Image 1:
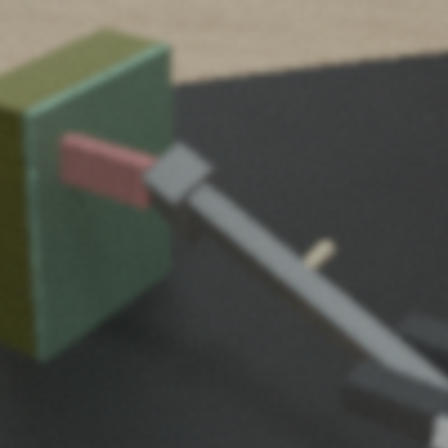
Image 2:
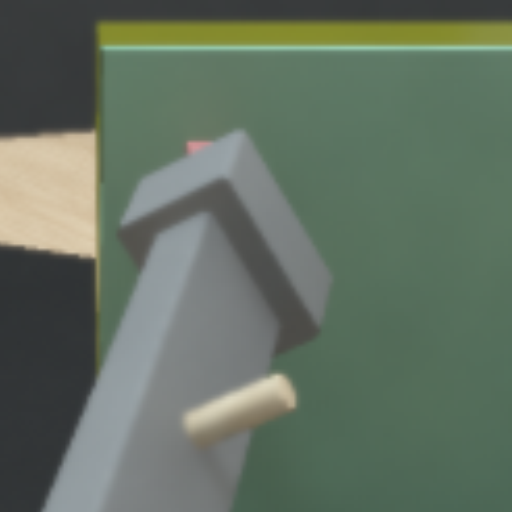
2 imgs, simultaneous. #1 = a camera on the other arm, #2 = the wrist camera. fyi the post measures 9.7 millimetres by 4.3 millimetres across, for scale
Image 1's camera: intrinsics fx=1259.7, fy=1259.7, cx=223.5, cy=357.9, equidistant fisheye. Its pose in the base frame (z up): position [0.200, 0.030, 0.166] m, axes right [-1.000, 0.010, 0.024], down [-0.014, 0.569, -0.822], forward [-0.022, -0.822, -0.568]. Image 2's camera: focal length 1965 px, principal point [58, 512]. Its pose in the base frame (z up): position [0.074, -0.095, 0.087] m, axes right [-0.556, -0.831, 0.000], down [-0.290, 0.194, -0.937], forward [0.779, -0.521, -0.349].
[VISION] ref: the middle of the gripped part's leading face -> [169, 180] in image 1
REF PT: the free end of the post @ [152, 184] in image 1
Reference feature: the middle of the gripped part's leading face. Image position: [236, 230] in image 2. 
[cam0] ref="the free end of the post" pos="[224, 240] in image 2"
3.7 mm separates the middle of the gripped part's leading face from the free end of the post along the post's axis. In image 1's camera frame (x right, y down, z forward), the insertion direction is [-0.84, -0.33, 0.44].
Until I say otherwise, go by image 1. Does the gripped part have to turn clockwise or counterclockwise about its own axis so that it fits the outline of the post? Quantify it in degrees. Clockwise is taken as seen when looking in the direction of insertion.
clockwise, 31.6°
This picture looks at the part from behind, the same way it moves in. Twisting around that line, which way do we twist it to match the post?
Clockwise.
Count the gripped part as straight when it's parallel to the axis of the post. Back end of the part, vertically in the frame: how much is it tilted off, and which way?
17.9°, down
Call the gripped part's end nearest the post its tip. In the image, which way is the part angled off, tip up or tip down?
Tip up
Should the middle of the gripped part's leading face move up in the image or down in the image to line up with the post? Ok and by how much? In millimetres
down, 1.8 mm
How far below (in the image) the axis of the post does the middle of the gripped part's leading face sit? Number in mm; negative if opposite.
-1.8
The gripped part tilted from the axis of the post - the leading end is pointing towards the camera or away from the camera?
away
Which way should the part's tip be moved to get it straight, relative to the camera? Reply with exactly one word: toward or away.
toward
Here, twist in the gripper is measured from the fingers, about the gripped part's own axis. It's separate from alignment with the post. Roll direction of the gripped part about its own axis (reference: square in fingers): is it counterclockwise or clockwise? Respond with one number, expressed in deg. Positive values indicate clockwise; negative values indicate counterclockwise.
-33.1
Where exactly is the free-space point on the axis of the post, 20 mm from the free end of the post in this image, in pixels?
[233, 210]
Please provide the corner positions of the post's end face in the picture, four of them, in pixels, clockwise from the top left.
[146, 167], [158, 159], [158, 201], [146, 208]
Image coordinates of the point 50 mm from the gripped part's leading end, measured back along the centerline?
[342, 322]
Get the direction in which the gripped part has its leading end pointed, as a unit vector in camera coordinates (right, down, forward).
[-0.67, -0.60, 0.44]
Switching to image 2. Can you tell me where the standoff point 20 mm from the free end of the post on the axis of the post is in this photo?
[244, 295]
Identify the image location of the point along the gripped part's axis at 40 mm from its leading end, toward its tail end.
[155, 470]
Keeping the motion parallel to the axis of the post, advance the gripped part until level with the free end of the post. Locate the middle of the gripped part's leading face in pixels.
[232, 221]
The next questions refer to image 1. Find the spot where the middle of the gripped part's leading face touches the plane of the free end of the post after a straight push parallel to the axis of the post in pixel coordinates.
[154, 175]
